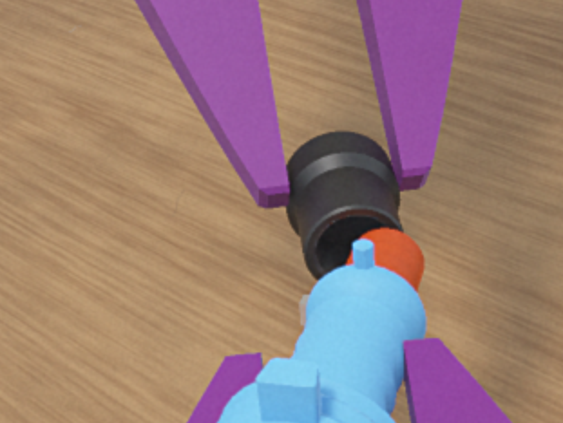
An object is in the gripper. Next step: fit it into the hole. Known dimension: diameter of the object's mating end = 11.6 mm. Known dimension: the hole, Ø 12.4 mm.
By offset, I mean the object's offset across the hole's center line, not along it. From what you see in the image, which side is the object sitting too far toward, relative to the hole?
The right
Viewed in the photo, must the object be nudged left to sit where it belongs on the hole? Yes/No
Yes
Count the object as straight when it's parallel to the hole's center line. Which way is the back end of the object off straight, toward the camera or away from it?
Toward the camera, by 7°.
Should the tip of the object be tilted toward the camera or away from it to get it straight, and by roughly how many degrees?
Toward the camera, 7°
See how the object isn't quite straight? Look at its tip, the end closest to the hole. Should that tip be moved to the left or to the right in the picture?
Left
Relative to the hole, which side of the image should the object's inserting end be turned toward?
Left
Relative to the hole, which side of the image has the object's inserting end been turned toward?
Right
